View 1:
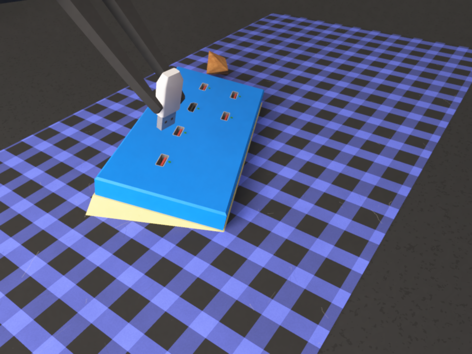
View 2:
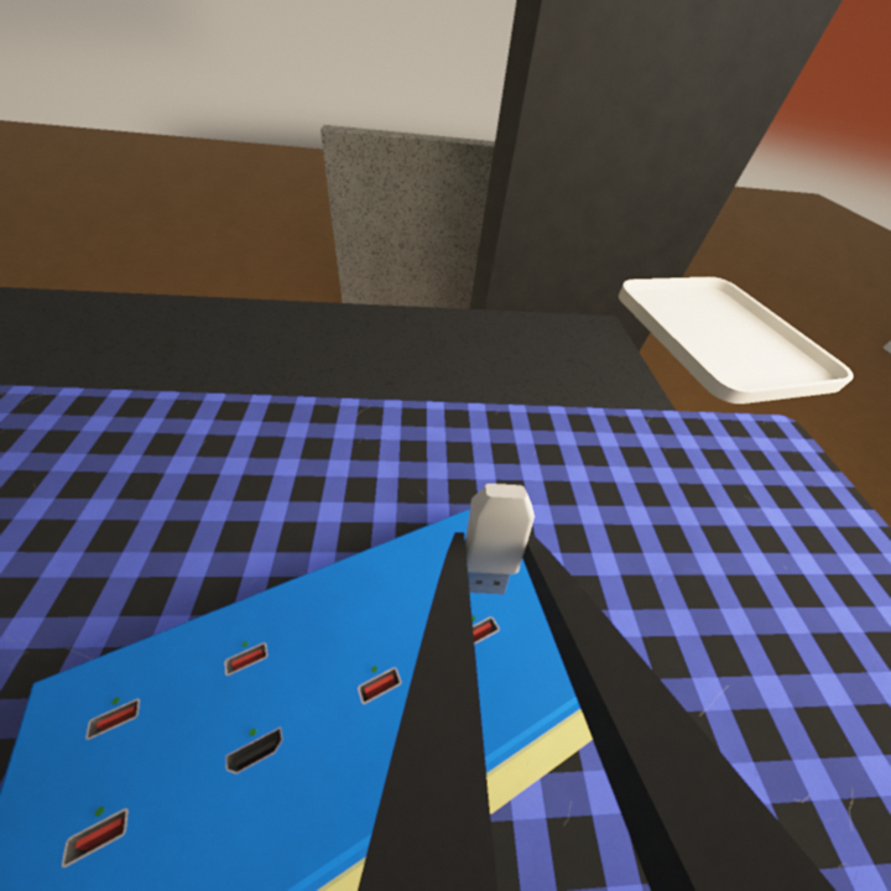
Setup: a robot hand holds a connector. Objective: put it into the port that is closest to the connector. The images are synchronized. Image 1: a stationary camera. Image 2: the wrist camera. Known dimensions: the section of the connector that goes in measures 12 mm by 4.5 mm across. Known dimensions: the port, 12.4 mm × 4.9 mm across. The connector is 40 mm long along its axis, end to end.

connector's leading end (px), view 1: [165, 125]
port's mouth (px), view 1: [162, 160]
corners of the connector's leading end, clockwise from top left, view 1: [156, 127], [170, 119], [174, 123], [161, 131]
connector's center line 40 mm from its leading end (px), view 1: [171, 72]
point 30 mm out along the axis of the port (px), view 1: [165, 124]
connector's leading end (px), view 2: [484, 587]
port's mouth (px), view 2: [480, 631]
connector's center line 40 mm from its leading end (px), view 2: [505, 491]
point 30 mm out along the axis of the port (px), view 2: [485, 585]
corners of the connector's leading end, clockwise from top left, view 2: [465, 580], [503, 582], [504, 595], [465, 593]
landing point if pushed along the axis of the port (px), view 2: [480, 631]
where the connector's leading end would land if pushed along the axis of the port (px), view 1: [162, 160]

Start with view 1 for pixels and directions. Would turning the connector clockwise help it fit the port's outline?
No.

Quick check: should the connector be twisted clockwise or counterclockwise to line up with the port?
counterclockwise

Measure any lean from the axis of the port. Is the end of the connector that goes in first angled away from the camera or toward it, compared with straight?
away

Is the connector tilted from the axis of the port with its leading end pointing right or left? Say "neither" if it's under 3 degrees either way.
neither

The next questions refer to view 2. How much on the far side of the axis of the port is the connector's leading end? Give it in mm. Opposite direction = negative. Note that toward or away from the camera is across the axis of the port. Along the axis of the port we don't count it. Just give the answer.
0.0
